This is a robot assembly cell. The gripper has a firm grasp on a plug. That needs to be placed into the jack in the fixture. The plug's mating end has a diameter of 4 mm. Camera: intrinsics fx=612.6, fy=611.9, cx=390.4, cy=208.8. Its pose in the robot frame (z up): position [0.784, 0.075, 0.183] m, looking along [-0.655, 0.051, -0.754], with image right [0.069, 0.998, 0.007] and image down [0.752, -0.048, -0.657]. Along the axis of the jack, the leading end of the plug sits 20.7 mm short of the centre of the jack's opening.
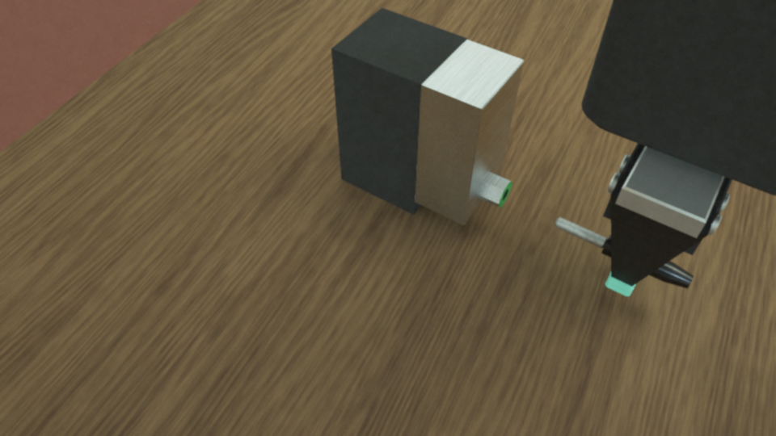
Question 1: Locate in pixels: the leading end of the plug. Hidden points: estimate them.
(556, 221)
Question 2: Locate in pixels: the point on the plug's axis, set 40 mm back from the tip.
(670, 273)
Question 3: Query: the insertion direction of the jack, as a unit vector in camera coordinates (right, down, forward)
[-0.84, -0.42, 0.36]
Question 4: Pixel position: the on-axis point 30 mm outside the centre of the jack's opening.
(583, 229)
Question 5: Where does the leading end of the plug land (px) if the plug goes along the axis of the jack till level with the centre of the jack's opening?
(503, 197)
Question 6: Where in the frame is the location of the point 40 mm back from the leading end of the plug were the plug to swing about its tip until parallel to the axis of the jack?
(670, 273)
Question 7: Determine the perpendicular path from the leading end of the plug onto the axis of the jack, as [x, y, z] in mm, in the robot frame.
[-1.3, 1.0, 0.0]
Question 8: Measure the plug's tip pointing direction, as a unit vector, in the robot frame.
[-0.60, -0.80, 0.00]
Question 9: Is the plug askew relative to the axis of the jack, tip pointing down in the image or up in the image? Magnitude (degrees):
0°
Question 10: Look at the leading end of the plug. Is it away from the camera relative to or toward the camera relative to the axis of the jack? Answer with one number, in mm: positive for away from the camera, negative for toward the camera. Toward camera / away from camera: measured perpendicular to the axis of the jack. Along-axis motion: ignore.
-1
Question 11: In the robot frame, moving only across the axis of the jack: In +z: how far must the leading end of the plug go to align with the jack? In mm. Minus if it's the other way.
0
